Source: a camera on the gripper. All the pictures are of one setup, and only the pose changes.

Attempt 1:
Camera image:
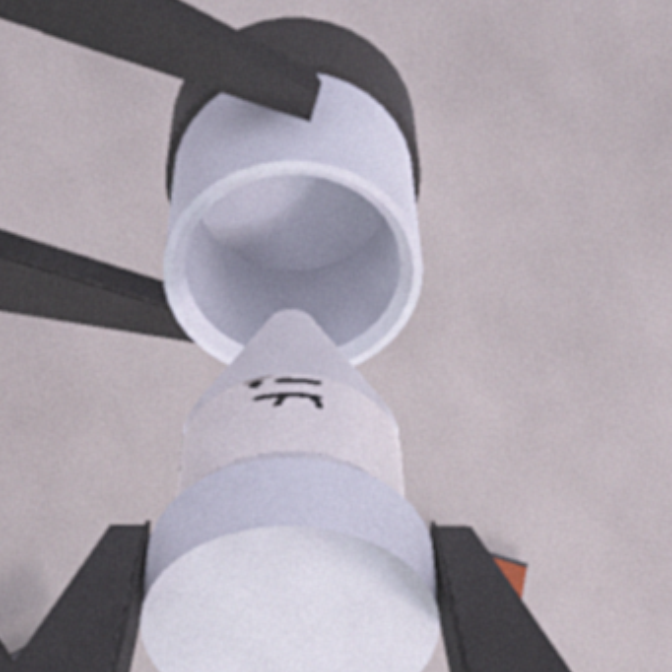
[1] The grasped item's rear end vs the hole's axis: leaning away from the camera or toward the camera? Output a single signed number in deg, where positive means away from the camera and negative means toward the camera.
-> 0

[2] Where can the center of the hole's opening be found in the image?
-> (292, 277)

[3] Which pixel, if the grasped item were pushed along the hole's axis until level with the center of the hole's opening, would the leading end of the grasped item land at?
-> (291, 287)

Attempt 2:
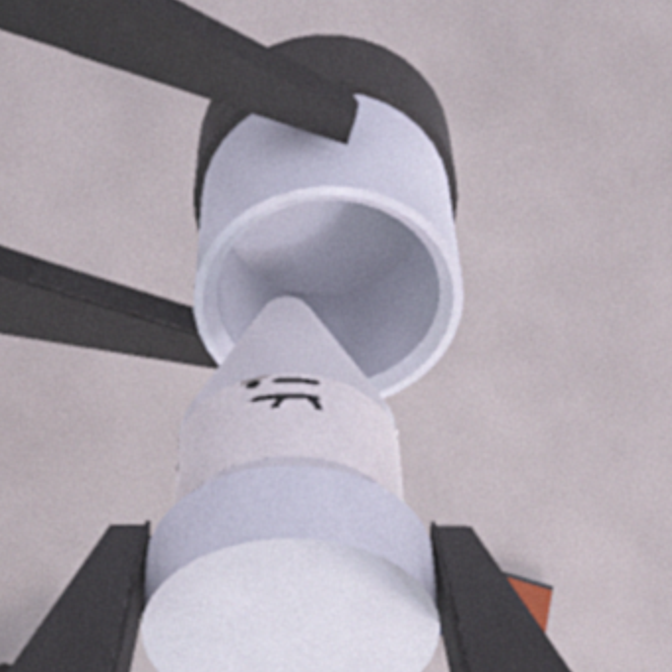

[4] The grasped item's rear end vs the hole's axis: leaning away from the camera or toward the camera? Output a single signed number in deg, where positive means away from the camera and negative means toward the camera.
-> 3

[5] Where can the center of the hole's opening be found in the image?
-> (327, 305)

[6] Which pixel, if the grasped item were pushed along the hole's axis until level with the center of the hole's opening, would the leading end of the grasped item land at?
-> (286, 310)
